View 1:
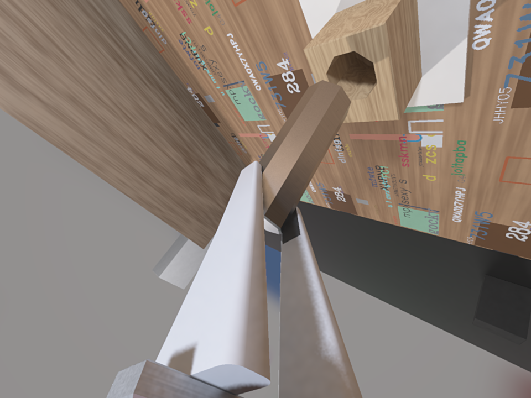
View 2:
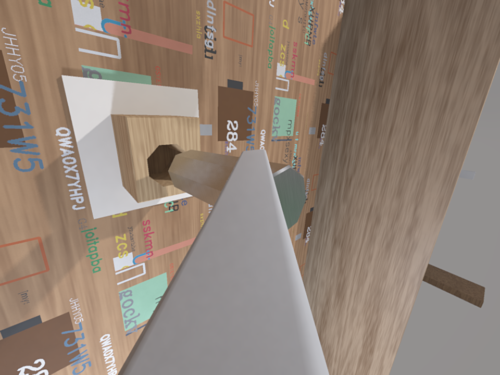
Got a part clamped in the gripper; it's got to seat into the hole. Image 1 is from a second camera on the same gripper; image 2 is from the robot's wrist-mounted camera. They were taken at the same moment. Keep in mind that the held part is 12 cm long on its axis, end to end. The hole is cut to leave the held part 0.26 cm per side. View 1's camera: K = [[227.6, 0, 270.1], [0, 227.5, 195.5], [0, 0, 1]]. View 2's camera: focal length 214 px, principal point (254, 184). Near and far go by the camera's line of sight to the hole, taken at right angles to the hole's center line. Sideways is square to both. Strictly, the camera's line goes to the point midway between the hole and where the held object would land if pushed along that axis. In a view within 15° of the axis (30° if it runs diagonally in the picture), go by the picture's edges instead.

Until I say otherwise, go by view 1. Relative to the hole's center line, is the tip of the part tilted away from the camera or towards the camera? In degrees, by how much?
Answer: 3° towards

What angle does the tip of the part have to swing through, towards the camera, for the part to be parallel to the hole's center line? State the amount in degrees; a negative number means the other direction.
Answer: -3

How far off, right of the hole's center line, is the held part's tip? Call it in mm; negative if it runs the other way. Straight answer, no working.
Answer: -4.5

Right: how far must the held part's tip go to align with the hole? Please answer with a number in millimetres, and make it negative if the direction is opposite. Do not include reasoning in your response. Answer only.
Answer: 4.5

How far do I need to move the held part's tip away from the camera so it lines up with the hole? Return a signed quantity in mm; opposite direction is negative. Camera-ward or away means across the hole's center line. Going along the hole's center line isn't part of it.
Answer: -4.7

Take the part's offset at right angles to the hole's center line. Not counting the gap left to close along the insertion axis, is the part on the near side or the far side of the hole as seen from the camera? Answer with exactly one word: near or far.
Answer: far

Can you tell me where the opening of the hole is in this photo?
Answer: (350, 78)

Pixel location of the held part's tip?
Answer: (328, 100)

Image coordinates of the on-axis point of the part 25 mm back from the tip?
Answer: (315, 121)

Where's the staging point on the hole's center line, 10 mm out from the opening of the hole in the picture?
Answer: (345, 85)

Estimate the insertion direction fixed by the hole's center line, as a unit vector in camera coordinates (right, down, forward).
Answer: [0.53, -0.77, 0.34]

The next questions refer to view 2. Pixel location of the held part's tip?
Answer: (189, 171)

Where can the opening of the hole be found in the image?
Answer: (170, 165)

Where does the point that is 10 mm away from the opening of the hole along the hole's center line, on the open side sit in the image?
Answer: (174, 167)

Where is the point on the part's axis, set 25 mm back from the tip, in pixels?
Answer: (202, 175)

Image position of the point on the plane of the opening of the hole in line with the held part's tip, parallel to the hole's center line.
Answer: (176, 164)

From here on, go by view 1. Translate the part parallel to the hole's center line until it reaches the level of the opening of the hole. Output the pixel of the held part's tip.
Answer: (343, 79)

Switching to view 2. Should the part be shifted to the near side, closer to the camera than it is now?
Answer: Yes

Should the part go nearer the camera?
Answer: Yes

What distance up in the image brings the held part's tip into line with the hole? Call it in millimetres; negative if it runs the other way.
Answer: -3.3
